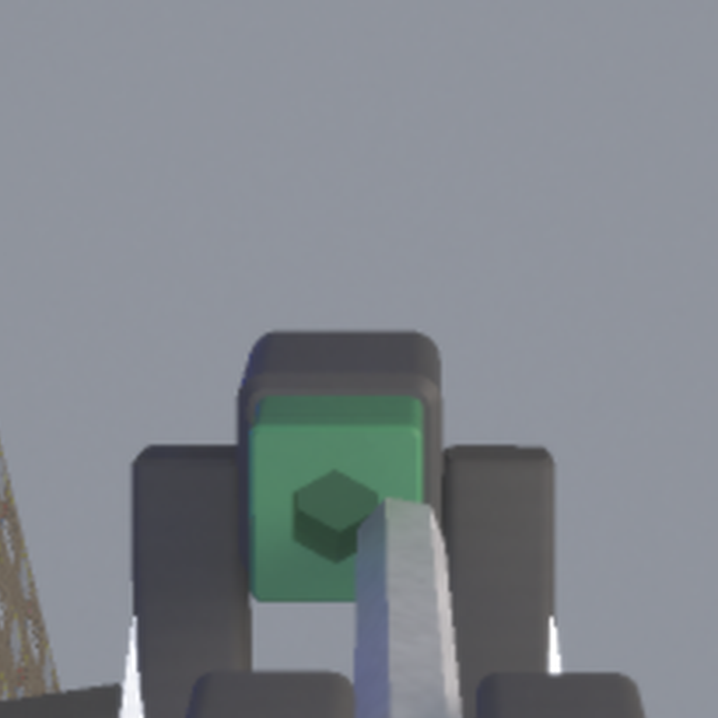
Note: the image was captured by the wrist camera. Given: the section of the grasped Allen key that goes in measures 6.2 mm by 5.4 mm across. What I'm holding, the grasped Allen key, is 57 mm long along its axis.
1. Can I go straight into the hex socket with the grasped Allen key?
No. Roll the grasped Allen key 20 degrees clockwise, as seen from its tail end. Move the grasped Allen key 4.6 mm to the left and 1.0 mm toward the viewer. Then guide it straight in.
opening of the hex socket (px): [335, 516]
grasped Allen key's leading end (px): [400, 535]
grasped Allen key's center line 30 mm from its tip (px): [407, 694]
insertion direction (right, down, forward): [0.02, -0.24, 0.97]
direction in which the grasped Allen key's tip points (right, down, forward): [0.00, -0.24, 0.97]

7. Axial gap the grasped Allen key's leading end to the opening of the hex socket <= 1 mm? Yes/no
yes
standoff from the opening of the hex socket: 0.2 mm
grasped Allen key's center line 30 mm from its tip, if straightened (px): [397, 696]
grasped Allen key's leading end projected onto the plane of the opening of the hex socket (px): [400, 534]
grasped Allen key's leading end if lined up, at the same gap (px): [335, 517]
